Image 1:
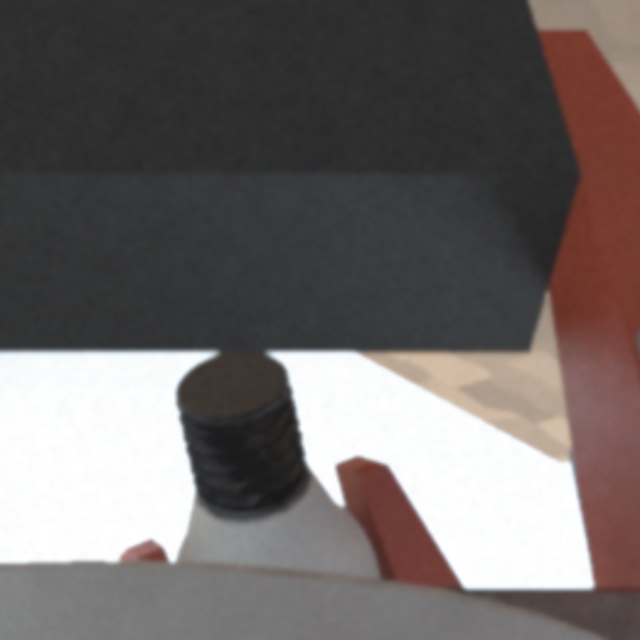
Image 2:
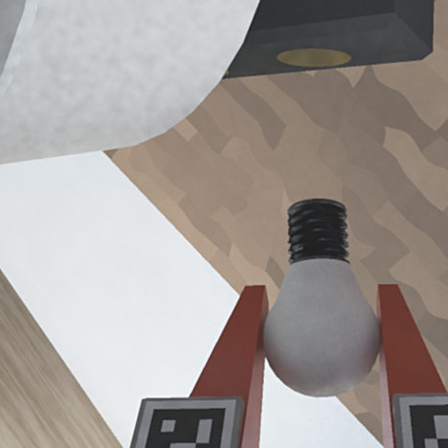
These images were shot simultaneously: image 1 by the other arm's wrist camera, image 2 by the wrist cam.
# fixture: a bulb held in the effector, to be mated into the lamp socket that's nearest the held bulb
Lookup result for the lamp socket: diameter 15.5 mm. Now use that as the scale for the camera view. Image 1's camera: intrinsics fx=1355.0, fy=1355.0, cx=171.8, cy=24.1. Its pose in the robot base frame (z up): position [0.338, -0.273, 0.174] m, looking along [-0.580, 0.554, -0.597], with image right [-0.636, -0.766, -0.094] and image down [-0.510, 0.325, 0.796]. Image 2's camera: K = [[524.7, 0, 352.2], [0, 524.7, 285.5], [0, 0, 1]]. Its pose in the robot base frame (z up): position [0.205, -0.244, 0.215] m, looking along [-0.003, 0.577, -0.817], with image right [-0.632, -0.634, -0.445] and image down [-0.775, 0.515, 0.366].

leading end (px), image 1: x=231, y=382
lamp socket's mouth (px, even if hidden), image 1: x=260, y=227
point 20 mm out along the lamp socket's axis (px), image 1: x=252, y=351
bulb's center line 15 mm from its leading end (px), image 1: x=254, y=489
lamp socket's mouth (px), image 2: x=314, y=58
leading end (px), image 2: x=317, y=209
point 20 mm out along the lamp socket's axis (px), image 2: x=315, y=156
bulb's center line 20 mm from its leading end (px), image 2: x=320, y=294
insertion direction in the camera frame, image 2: [0.00, -0.98, -0.18]
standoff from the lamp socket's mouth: 31.6 mm
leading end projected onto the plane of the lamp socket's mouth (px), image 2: x=314, y=63
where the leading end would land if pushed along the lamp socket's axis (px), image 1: x=240, y=196
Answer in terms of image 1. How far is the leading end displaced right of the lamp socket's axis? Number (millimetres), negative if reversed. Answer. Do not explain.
-2.2
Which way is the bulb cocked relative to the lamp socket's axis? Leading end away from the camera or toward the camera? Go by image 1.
away
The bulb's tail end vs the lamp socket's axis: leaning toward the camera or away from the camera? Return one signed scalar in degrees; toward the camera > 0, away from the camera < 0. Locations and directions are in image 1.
21
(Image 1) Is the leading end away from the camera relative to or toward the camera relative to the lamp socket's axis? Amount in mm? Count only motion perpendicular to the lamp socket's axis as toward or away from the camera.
3.8 mm away
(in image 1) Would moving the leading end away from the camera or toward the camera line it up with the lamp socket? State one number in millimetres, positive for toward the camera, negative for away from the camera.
3.8
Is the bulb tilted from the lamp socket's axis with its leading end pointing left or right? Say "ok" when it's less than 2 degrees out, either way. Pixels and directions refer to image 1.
left
